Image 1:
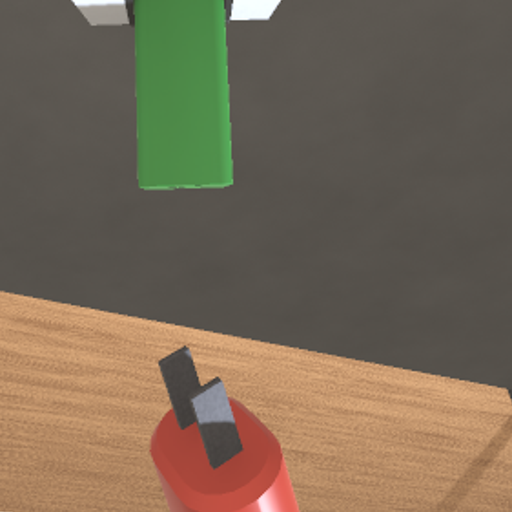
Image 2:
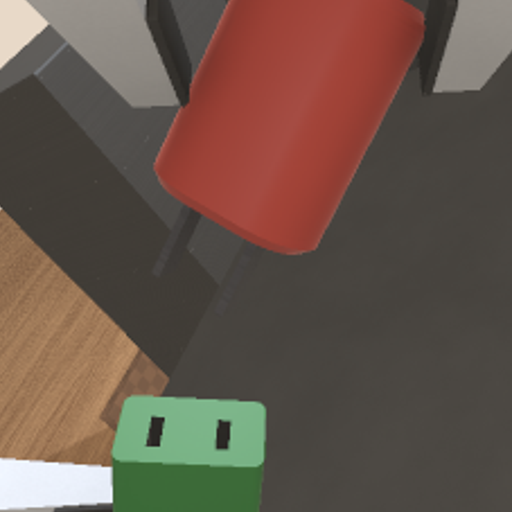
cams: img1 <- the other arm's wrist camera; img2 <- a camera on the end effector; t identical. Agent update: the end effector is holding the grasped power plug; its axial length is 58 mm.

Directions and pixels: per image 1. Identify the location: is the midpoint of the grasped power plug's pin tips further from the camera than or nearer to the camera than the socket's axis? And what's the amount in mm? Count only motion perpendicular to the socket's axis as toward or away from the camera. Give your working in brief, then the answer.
Image 1: tip at (188, 369), socket at (181, 187)
Image 2: tip at (193, 292), socket at (189, 433)
Let g be the gap along the axis, d the offset away from image 1's camera, and s the offset to the right in image 1
s ≈ 0.1 mm
In image 1 it looks 32.7 mm out along the axis: 1.0 g + 0.02 d = 32.7
In image 2 it looks -0.2 mm across the axis (right is positive): 1.0 d + 0.08 s = -0.2
Solving: g = 32.7 mm, d = -0.2 mm
Answer: nearer, 0.2 mm

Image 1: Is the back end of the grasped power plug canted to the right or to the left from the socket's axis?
right

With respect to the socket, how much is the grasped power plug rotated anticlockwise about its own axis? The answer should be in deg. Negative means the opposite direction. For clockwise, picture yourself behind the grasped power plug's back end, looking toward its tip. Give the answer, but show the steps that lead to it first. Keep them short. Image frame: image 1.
Across its tip, its midline runs from (173, 378) to (202, 360)
Matched to the socket, that would run from (171, 373) to (204, 364)
So it's rolled about 24° clockwise
Answer: -24

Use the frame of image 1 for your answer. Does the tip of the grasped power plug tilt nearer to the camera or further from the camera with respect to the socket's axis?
nearer

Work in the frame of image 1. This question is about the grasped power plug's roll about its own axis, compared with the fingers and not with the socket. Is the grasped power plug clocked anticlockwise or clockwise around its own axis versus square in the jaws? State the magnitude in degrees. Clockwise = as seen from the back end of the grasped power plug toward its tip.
clockwise, 19 deg
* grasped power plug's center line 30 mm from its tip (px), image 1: (230, 503)
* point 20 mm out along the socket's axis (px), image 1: (185, 296)
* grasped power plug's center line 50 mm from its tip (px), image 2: (324, 22)
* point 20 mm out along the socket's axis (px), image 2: (192, 351)
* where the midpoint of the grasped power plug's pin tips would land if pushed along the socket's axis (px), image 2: (188, 432)
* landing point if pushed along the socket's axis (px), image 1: (181, 187)

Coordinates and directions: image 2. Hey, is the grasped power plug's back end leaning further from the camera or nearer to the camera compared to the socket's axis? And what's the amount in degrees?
further, 13 deg
